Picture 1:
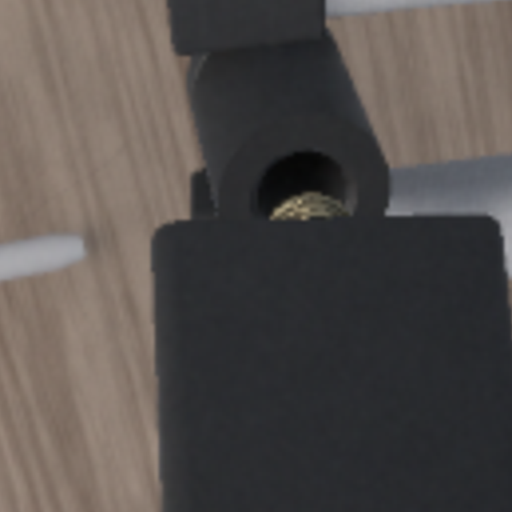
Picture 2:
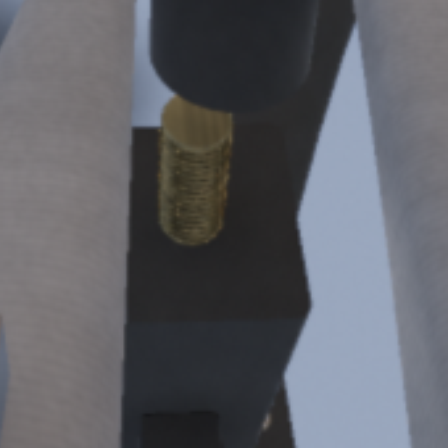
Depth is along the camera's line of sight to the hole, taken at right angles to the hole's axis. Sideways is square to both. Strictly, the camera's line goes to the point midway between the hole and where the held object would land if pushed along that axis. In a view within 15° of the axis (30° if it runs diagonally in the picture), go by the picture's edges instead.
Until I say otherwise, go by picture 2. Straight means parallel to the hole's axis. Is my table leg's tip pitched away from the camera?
No.
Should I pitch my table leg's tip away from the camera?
Yes.
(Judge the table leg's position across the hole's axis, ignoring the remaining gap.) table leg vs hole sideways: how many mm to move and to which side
2.8 mm, right
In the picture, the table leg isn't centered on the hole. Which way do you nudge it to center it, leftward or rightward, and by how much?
Rightward, 2.8 mm
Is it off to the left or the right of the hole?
left
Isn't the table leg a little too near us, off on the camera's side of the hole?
No
